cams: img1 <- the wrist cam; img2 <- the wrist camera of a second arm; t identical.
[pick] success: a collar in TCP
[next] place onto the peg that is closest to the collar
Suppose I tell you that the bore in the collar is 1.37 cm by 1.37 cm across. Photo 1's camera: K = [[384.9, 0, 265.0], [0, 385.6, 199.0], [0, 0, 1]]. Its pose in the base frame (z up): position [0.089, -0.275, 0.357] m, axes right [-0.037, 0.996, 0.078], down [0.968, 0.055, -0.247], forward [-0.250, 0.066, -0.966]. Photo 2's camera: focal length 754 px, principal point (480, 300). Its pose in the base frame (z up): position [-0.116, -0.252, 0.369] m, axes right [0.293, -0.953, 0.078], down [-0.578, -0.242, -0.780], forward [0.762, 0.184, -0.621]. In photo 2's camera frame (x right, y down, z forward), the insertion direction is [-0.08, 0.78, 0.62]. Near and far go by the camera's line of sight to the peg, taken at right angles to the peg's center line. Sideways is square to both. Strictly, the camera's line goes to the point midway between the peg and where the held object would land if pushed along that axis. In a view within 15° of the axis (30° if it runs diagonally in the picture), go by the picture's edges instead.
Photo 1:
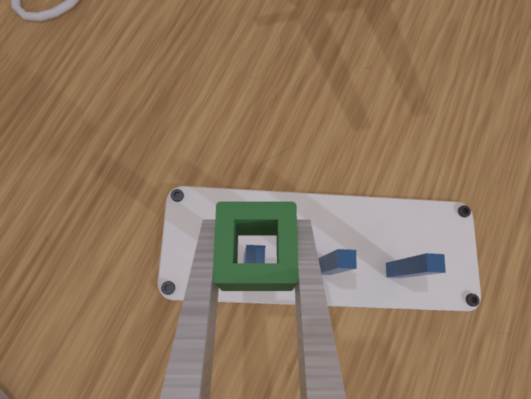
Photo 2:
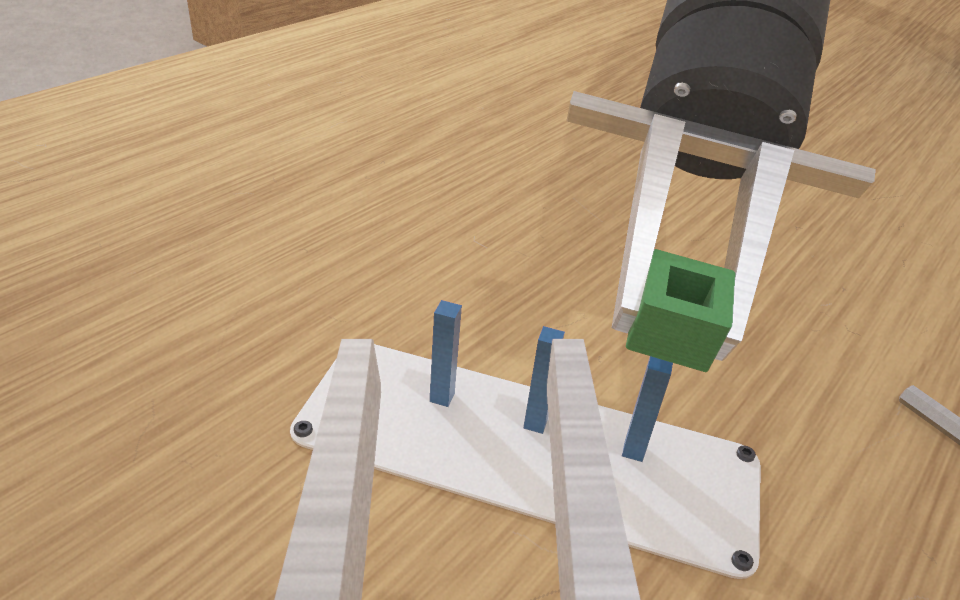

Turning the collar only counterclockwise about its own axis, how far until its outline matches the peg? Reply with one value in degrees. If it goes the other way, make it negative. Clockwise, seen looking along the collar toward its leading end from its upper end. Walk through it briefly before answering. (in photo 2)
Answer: Across its leading end, its midline runs from (630, 320) to (710, 344)
Matched to the peg, that would run from (630, 319) to (710, 345)
So it's rolled about 2° counterclockwise
=> -2
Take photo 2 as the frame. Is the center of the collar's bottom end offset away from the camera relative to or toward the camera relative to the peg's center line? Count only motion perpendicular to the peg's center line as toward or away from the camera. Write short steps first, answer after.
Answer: Leading end at (670, 332), peg at (660, 363)
Gap along the axis ≈ 12.2 mm
Pushed straight on, it lands at (661, 361)
Its miss has a component of 2.7 px away from the camera
Scale that way ≈ 2.02 px/mm
Offset = 2.7 / 2.02 = 1.3 mm
=> away
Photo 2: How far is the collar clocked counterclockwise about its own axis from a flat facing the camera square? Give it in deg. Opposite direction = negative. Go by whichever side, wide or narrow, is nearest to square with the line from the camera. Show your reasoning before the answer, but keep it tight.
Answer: Across its leading end, its midline runs from (630, 320) to (710, 344)
Square to the camera, that would run from (632, 315) to (709, 349)
So it's rolled about 11° counterclockwise
=> 11
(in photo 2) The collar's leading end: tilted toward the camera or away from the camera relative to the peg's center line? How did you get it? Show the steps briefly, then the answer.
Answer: Leading end at (670, 332)
20 mm back along its center line: (690, 286)
If it were straight, that would be at (686, 281)
The difference has a component of 3.5 px toward the camera
At about 1.93 px/mm, that's 3.5 / 1.93 = 1.8 mm
Its upper end leans asin(1.8 / 20) = 5° that way, so its leading end points away from the camera
=> away
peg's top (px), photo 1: (255, 254)
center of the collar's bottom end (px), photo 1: (257, 254)
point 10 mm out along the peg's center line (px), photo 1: (256, 251)
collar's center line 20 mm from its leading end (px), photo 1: (255, 240)
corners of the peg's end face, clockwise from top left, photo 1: (246, 244), (265, 245), (264, 264), (245, 263)
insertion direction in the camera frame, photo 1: [-0.08, 0.25, 0.97]
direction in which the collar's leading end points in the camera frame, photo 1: [0.00, 0.34, 0.94]
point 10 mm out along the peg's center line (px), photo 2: (668, 340)
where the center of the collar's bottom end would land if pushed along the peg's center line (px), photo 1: (255, 258)
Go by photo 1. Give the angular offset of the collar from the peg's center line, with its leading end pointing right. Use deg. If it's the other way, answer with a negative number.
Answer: 4
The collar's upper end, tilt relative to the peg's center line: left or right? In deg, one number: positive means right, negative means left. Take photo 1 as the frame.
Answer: -4
